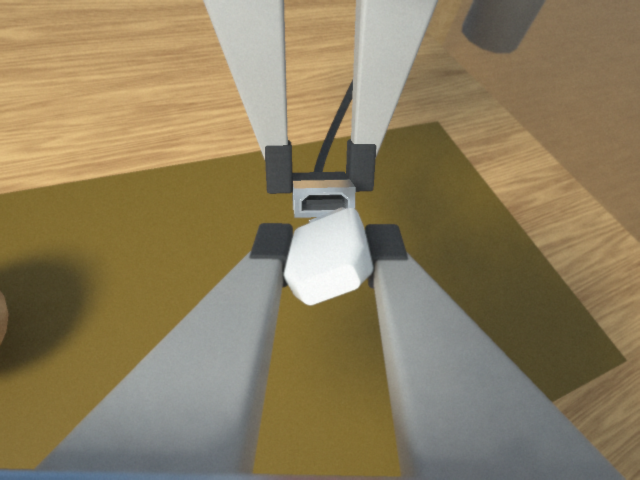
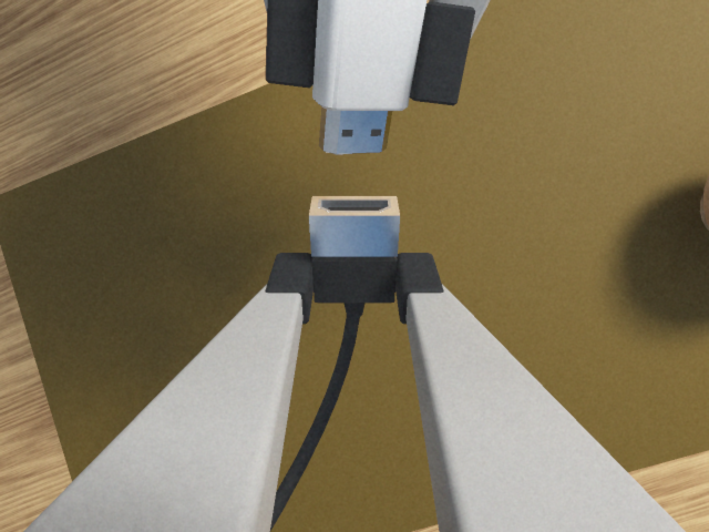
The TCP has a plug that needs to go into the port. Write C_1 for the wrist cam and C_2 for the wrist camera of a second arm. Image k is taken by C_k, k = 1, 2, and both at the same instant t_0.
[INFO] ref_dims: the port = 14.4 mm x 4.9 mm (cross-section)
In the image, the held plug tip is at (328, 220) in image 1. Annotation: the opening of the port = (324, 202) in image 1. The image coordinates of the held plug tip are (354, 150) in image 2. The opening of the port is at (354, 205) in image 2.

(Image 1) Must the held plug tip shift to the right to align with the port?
Yes
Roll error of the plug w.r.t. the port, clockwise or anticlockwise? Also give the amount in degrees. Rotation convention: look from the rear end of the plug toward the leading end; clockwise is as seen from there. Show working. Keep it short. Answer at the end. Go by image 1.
Across its leading end, its midline runs from (306, 229) to (351, 211)
Matched to the port, that would run from (304, 220) to (353, 220)
So it's rolled about 23° anticlockwise
Answer: Anticlockwise, 23 degrees
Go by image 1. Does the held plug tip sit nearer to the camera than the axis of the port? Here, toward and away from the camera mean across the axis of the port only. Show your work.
Image 1: leading end at (328, 220), port at (324, 202)
Image 2: leading end at (354, 150), port at (354, 205)
Let g be the gap along the axis, d the offset away from image 1's camera, and s the offset to the right in image 1
s ≈ -0.7 mm
In image 1 it looks 5.1 mm out along the axis: 0.3 g + 0.96 d + 0.01 s = 5.1
In image 2 it looks 11.2 mm out along the axis: 0.89 g + 0.43 d - 0.15 s = 11.2
Solving: g = 11.7 mm, d = 1.7 mm
Answer: No
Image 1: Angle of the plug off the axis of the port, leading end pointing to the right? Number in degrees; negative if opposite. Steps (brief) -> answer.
Leading end at (328, 220)
30 mm back along its center line: (328, 265)
If it were straight, that would be at (344, 264)
The difference has a component of 15.6 px to the left
At about 4.65 px/mm, that's 15.6 / 4.65 = 3.4 mm
Its rear end leans asin(3.4 / 30) = 7° that way, so its leading end points to the right
Answer: 7
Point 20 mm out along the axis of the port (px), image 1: (332, 223)
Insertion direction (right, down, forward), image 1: [-0.09, -0.36, 0.93]
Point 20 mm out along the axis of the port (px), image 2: (354, 110)
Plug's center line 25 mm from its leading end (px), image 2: (371, 9)
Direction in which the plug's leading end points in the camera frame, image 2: [-0.12, 0.82, 0.56]
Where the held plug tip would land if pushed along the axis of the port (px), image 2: (354, 201)
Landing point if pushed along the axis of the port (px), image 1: (324, 208)
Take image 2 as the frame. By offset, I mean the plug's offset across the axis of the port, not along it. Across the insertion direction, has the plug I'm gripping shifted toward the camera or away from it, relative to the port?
It has shifted away from the camera.
